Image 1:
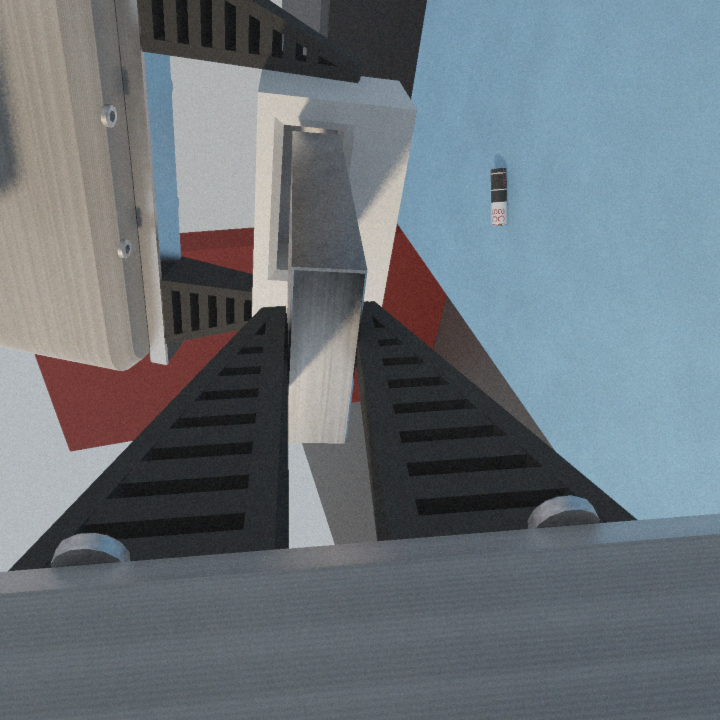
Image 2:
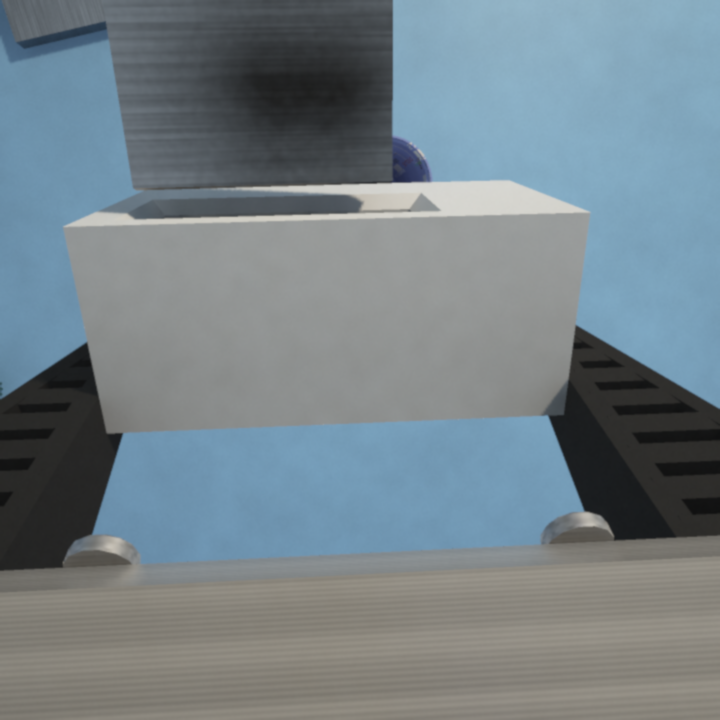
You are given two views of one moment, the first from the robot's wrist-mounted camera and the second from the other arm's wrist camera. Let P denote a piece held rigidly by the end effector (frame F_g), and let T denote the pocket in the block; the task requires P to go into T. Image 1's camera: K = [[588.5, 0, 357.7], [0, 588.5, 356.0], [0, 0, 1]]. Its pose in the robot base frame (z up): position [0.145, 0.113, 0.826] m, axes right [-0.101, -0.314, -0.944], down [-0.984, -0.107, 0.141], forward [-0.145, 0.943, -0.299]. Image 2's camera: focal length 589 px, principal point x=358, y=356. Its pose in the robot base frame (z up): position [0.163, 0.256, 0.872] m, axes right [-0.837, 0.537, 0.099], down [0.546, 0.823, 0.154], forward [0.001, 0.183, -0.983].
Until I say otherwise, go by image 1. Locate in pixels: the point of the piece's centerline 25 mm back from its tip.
x=315, y=257
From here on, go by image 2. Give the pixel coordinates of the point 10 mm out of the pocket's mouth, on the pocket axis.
x=278, y=123
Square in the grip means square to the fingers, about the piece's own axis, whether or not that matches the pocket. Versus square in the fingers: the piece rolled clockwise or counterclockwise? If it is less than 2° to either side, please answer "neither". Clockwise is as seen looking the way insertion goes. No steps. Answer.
Clockwise
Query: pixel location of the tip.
x=267, y=182
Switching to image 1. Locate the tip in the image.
x=312, y=205
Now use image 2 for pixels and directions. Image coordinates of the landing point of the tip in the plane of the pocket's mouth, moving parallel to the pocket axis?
x=268, y=204
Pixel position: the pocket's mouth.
x=284, y=204
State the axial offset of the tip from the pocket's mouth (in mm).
2.8
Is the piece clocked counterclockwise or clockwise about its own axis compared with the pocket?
Counterclockwise
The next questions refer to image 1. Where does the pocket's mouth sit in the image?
x=308, y=208
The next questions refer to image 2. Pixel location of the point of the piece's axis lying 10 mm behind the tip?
x=260, y=99
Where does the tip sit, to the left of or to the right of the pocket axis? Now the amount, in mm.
2.0 mm left
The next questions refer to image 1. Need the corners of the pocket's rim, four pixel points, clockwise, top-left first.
x=283, y=127, x=345, y=133, x=328, y=277, x=276, y=273
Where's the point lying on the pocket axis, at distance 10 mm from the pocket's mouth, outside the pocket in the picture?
x=309, y=227
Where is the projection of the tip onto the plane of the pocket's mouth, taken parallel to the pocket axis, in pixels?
x=311, y=200
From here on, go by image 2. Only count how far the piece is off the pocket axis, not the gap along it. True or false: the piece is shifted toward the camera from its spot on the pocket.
False
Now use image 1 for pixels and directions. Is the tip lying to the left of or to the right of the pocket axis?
Right
